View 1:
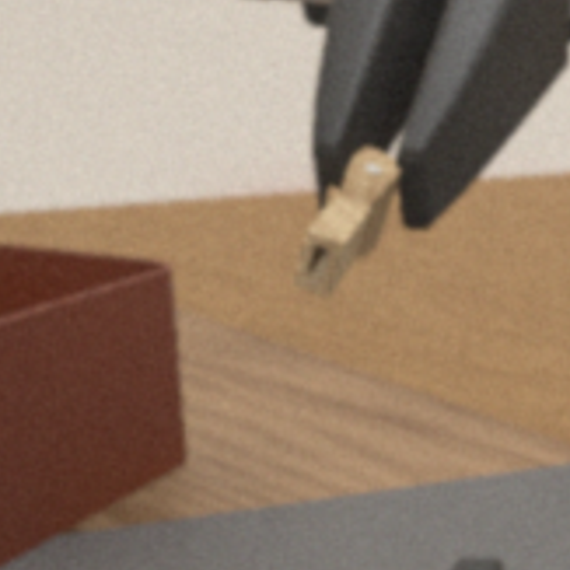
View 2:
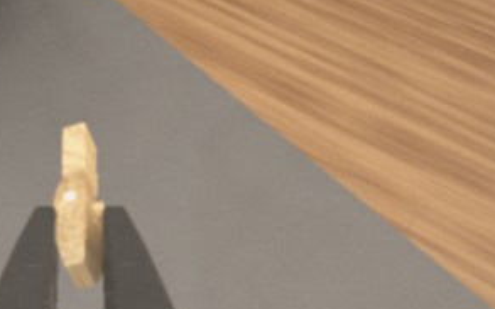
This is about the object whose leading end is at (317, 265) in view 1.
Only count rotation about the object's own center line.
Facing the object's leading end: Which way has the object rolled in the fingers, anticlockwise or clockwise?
clockwise

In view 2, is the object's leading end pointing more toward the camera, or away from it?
away

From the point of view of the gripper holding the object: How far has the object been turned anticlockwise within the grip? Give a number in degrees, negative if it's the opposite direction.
19

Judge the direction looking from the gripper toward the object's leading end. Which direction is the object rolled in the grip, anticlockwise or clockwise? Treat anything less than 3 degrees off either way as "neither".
anticlockwise
